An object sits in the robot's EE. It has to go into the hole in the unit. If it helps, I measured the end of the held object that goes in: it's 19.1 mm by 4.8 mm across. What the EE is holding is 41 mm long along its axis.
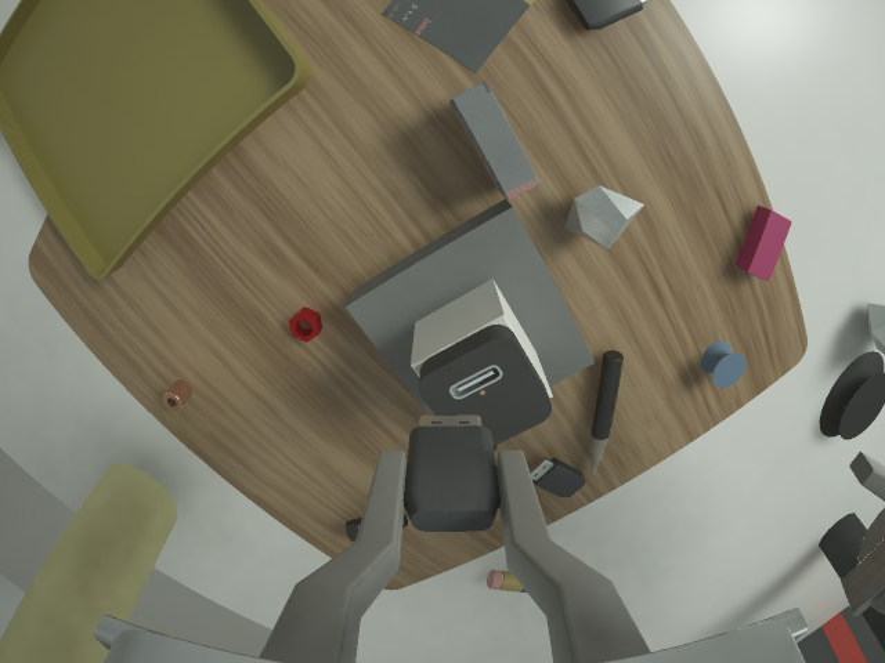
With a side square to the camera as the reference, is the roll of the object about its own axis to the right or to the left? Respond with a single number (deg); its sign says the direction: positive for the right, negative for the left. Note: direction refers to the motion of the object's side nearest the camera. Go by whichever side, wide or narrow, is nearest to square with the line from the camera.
2
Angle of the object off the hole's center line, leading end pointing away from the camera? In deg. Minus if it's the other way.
1
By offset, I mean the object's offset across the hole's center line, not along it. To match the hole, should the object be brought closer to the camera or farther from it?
Farther
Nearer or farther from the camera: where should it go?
farther
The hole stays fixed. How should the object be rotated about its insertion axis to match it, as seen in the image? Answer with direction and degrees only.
counterclockwise 32 degrees
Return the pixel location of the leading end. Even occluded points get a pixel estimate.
(450, 421)
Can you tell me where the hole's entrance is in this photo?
(475, 382)
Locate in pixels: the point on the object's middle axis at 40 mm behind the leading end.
(452, 519)
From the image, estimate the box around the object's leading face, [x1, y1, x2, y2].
[419, 414, 480, 427]
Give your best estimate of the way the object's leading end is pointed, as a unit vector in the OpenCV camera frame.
[0.00, -0.43, 0.90]
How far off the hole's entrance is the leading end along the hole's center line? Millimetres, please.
31.4 mm
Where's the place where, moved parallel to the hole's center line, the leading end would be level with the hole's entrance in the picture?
(448, 369)
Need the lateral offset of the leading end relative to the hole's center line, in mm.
12.0 mm
